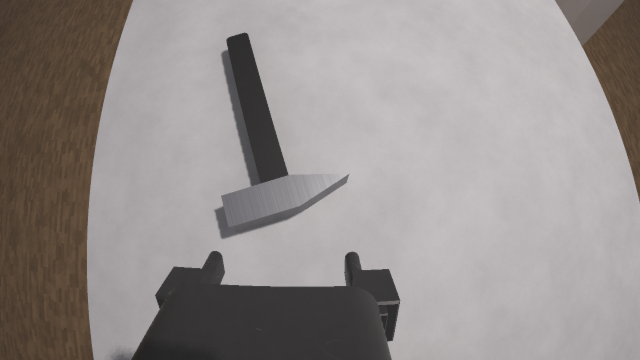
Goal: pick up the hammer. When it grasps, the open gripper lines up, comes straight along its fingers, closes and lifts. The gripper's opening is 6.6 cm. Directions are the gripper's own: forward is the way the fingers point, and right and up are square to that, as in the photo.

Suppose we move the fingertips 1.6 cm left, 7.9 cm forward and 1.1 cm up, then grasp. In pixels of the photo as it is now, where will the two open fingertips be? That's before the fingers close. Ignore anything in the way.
(228, 194) and (314, 193)

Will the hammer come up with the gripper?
No.

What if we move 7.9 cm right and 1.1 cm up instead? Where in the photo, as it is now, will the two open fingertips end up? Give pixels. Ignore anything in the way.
(369, 246) and (480, 239)
